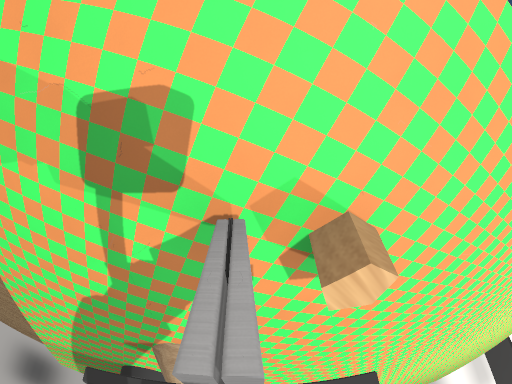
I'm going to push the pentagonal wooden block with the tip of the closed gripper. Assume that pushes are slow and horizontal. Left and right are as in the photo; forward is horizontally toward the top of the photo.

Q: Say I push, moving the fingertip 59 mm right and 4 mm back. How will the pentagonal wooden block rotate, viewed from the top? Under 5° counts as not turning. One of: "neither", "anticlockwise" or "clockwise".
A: clockwise

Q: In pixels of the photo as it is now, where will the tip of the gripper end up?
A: (347, 230)

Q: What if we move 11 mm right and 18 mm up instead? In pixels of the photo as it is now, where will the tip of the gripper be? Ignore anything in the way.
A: (256, 257)

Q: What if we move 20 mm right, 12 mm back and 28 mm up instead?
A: (276, 291)

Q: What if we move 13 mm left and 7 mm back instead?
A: (207, 239)

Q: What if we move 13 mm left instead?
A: (205, 228)
